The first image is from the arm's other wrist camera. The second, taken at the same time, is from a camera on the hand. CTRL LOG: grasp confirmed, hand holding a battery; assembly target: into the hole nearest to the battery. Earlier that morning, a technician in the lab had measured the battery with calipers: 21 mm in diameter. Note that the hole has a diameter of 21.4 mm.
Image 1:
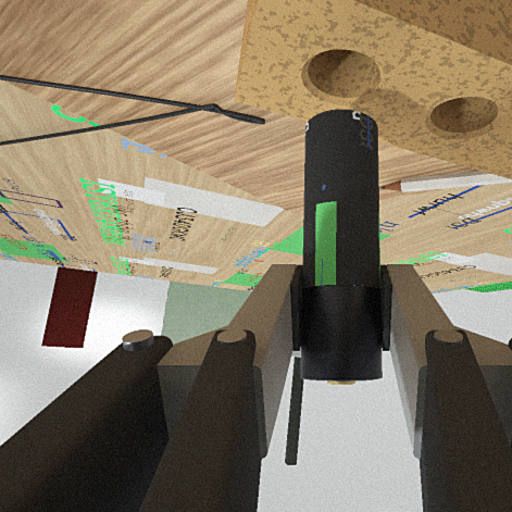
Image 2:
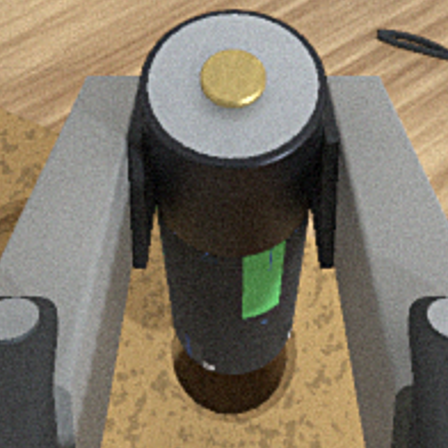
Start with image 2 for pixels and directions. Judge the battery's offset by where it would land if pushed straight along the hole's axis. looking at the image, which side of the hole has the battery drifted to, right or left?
left

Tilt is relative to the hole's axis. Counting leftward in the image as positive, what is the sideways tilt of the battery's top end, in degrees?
4°

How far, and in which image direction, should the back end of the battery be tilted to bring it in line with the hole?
4° to the right

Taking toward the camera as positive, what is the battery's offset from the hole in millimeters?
-1.7 mm

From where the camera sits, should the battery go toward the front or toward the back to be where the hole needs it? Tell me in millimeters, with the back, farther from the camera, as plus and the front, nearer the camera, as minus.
-1.7 mm

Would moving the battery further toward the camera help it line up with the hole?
Yes
